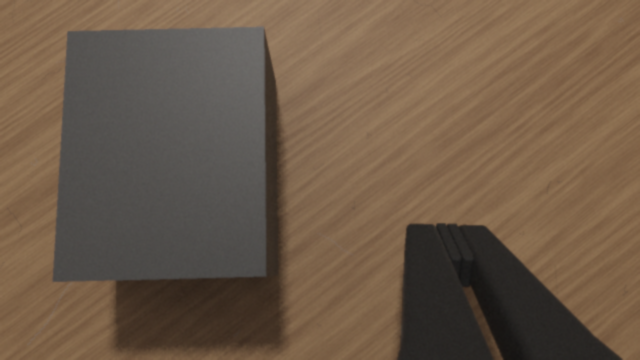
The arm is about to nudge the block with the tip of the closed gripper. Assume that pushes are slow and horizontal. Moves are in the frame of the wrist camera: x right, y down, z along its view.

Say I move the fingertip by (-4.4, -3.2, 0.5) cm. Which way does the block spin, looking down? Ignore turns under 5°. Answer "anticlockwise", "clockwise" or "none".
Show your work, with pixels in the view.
The push goes from (444, 236) to (244, 90).
In the view, it goes mostly left.
The center of mass is at (182, 164).
The push's line passes above the center of mass.
Pushing left, above the center of mass, turns it counterclockwise.
Answer: anticlockwise

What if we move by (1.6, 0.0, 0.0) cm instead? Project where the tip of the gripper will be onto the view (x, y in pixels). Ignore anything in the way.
(520, 236)

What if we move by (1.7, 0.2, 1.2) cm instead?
(504, 240)
